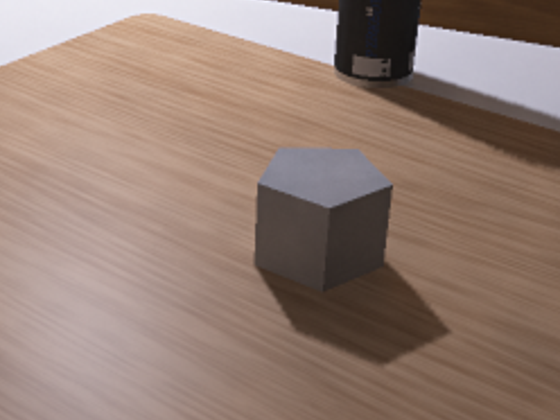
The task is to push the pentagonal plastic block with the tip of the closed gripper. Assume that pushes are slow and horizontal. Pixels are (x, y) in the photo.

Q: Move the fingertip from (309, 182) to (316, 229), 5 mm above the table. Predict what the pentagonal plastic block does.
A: It slides along with almost no turn.
